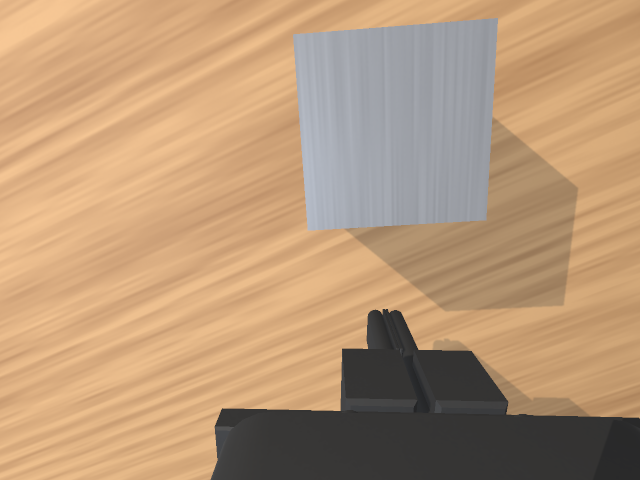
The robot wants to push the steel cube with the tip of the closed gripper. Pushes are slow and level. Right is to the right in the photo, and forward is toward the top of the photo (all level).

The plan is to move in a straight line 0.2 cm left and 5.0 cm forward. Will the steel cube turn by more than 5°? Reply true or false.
false

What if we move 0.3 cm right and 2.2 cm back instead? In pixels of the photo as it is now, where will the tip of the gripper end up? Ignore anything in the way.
[388, 378]

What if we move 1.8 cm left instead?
[336, 326]

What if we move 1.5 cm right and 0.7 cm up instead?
[430, 337]

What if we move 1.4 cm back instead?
[382, 360]
